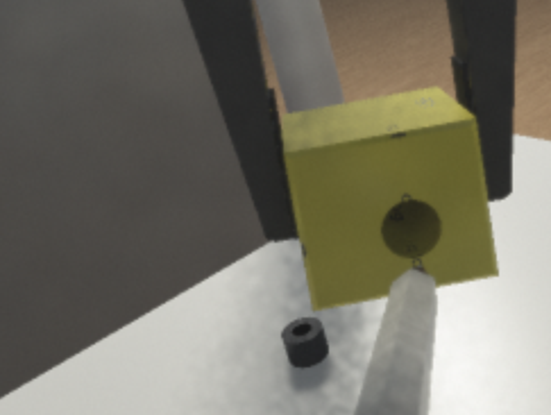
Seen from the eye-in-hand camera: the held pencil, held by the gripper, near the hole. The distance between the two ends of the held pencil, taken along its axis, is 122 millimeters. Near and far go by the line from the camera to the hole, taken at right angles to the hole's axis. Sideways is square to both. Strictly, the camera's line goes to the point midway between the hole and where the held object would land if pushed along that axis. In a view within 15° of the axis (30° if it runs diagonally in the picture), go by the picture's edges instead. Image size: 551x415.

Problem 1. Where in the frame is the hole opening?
(411, 229)
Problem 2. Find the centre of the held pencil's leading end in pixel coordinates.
(420, 266)
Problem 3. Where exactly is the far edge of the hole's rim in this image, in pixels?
(424, 255)
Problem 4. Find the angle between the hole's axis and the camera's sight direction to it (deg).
21°
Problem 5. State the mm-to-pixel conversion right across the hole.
4.4
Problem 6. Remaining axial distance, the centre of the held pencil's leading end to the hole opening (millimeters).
4.3 mm
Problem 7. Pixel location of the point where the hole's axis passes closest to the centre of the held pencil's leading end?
(414, 235)
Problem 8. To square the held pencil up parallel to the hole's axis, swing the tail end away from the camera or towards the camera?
Away
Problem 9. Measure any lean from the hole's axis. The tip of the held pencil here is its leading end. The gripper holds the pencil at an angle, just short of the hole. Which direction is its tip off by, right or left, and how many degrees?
Right, 9 degrees
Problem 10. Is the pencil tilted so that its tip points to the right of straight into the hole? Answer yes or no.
yes
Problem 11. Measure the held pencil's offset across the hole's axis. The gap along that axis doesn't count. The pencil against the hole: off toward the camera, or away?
away
